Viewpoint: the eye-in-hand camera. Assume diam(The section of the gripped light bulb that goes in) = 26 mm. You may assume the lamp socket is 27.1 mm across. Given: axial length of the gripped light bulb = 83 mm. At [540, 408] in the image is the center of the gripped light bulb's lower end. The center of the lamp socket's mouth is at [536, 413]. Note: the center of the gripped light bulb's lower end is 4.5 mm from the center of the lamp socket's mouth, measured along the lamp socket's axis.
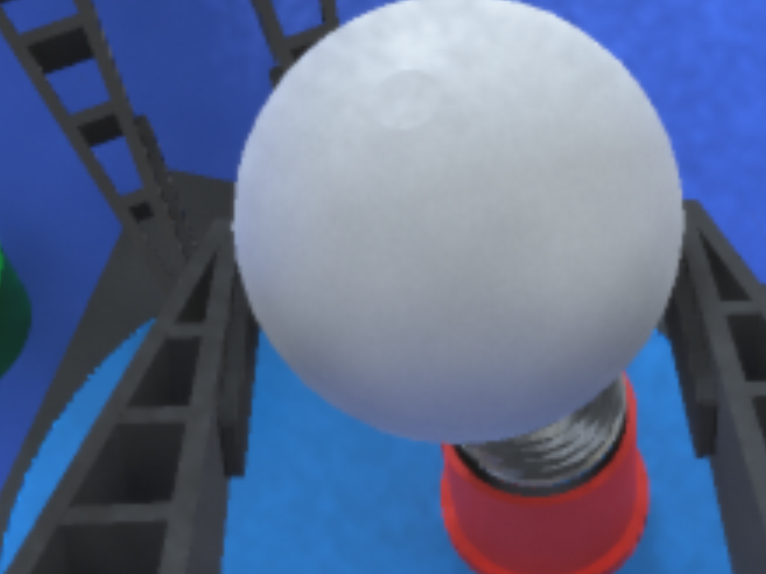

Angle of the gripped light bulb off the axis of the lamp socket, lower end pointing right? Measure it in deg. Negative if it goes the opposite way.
+8

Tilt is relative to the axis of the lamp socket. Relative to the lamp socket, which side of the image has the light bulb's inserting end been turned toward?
Right

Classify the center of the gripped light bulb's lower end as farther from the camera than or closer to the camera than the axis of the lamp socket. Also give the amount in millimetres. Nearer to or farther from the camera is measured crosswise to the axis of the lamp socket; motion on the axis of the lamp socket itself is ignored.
Closer, 1 mm
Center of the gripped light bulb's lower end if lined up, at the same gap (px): [535, 399]
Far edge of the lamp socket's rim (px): [529, 335]
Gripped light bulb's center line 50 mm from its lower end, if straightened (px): [523, 218]
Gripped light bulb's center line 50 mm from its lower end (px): [471, 248]
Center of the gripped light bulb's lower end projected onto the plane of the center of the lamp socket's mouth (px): [542, 421]

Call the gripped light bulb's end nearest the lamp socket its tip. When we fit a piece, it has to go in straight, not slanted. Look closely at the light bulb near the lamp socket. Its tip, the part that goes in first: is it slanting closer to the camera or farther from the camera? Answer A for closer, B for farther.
B

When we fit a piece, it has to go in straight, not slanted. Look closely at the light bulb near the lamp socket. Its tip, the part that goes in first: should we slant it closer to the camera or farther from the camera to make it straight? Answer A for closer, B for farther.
A
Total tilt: 8°
